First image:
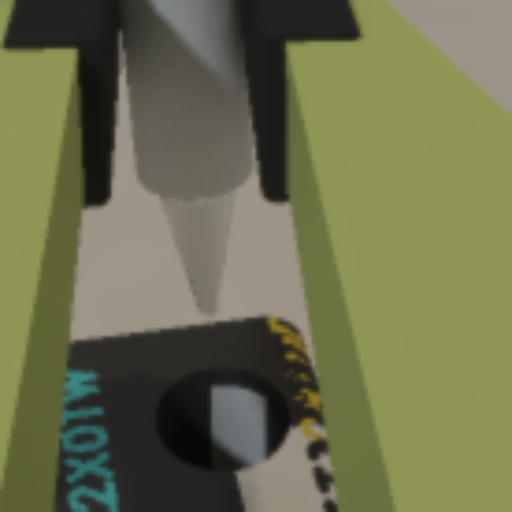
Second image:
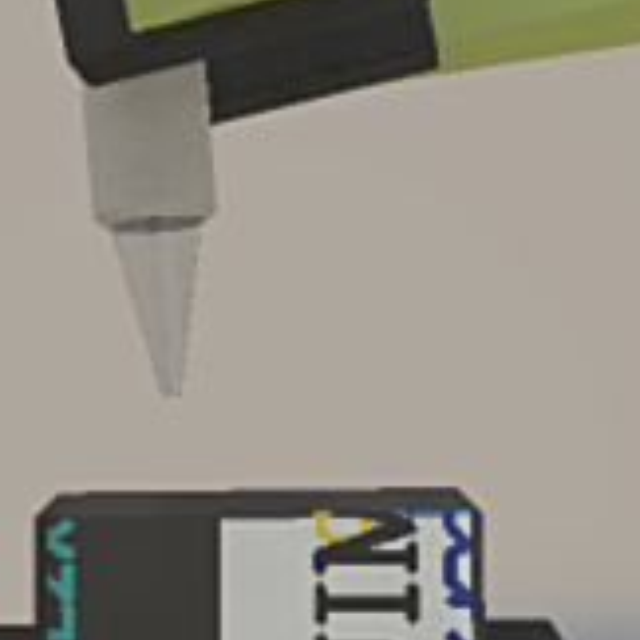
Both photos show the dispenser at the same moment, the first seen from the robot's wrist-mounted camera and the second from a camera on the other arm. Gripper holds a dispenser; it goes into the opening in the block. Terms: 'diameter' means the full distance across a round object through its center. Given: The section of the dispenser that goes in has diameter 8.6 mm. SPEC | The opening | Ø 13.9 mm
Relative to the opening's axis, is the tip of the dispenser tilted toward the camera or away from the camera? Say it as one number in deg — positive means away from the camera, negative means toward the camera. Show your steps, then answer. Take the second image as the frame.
Tip at [171, 396]
20 mm back along its center line: [152, 182]
If it were straight, that would be at [169, 184]
The difference has a component of 2.2 px toward the camera
At about 2.48 px/mm, that's 2.2 / 2.48 = 0.9 mm
Its back end leans asin(0.9 / 20) = 3° that way, so its tip points away from the camera
Answer: 3

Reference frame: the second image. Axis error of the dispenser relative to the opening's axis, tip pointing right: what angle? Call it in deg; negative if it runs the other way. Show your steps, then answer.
Tip at [171, 396]
20 mm back along its center line: [152, 182]
If it were straight, that would be at [169, 184]
The difference has a component of 16.5 px left
At about 10.76 px/mm, that's 16.5 / 10.76 = 1.5 mm
Its back end leans asin(1.5 / 20) = 4° that way, so its tip points right
Answer: 4
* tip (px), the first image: [207, 311]
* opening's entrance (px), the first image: [222, 417]
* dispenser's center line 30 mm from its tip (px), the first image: [184, 49]
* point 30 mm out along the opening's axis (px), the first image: [219, 174]
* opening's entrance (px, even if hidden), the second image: [225, 498]
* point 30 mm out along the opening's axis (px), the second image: [221, 180]
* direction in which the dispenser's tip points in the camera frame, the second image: [0.09, 1.00, 0.02]
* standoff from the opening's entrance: 9.6 mm
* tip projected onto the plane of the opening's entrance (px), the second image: [172, 498]
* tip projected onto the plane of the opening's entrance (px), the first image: [209, 383]
